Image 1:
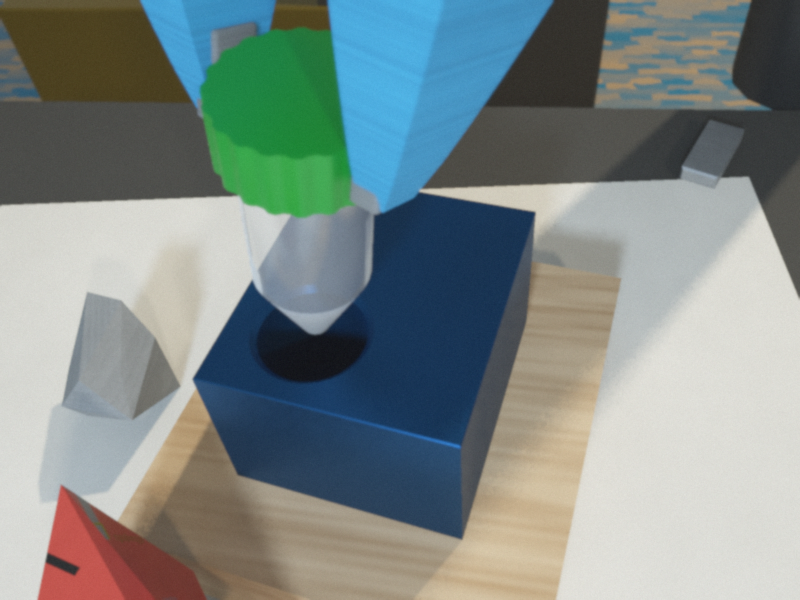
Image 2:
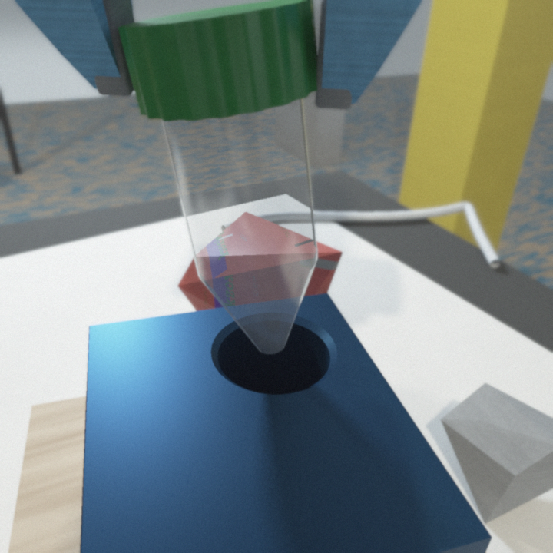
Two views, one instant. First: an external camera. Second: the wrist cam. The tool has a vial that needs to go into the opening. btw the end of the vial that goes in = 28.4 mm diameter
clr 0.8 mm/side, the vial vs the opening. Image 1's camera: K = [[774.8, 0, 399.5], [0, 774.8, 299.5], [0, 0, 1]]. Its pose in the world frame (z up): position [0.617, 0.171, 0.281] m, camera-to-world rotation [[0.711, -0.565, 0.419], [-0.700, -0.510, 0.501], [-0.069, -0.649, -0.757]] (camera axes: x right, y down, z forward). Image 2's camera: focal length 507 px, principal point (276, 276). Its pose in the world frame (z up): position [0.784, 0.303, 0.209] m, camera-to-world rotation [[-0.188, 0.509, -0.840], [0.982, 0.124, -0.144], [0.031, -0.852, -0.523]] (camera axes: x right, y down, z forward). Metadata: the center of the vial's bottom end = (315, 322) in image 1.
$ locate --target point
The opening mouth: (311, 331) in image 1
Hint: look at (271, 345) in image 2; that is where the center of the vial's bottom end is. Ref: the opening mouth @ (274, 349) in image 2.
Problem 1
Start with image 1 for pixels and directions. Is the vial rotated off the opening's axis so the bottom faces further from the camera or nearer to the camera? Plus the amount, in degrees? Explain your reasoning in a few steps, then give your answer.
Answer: If it were straight, the vial would be seen about 40° from end-on
It's seen about 33° from end-on
Its top leans 40 - 33 = 7° nearer to the camera, so its bottom points further from the camera
Answer: 7 deg further
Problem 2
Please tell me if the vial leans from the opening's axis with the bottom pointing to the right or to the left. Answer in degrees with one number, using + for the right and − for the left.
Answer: -5
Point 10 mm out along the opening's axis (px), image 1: (305, 306)
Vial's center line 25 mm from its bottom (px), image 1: (311, 265)
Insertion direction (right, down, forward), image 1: [0.07, 0.65, 0.76]
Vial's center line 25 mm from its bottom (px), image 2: (257, 261)
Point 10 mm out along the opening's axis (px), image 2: (275, 318)
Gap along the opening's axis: 2.5 mm
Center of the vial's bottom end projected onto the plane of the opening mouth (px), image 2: (271, 352)
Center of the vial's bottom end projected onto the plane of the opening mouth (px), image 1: (317, 328)
